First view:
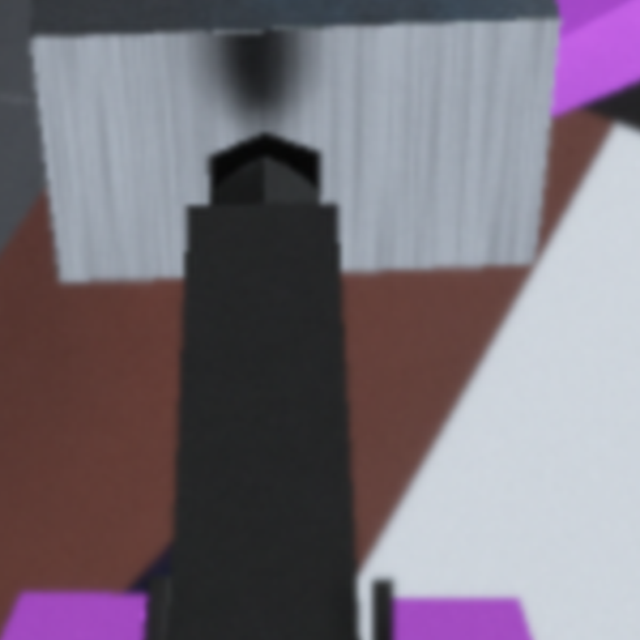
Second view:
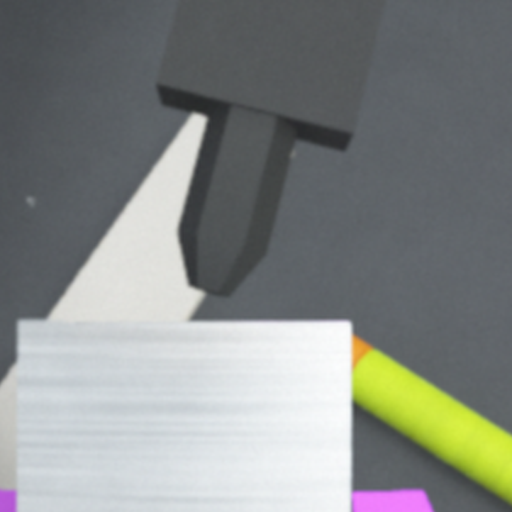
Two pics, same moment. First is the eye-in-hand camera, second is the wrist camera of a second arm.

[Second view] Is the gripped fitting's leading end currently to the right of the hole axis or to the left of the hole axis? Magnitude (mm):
Right, 3 mm
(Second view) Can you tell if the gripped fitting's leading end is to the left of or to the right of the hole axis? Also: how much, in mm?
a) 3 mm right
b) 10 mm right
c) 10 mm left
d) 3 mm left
a
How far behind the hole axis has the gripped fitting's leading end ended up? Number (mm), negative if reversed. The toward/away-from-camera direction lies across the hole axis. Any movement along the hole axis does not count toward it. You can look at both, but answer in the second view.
0
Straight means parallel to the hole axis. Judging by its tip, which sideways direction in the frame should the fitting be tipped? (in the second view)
Right
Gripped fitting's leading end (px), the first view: [264, 180]
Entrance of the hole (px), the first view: [265, 176]
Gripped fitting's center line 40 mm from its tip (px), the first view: [267, 592]
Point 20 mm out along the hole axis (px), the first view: [277, 409]
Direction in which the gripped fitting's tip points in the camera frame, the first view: [-0.02, -0.50, 0.87]
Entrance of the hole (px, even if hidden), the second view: [173, 327]
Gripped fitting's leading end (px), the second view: [208, 292]
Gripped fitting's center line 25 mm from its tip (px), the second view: [277, 27]
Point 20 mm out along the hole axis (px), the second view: [174, 104]
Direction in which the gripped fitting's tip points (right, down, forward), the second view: [-0.25, 0.95, -0.18]
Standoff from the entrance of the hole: 3 mm
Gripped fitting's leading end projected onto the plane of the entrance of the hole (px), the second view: [208, 327]
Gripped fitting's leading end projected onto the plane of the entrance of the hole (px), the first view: [263, 146]
